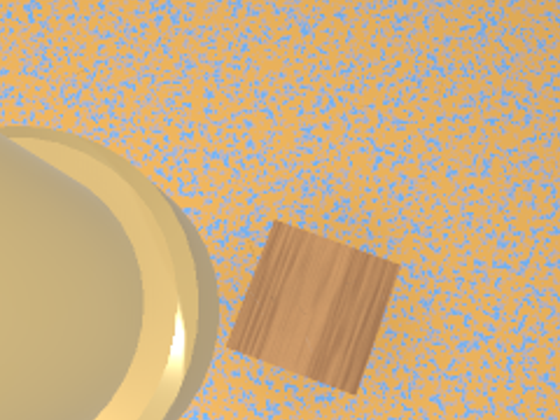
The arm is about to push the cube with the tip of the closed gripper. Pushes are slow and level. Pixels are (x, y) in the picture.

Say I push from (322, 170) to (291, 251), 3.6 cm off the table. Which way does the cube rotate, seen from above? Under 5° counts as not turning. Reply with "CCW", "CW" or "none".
CCW
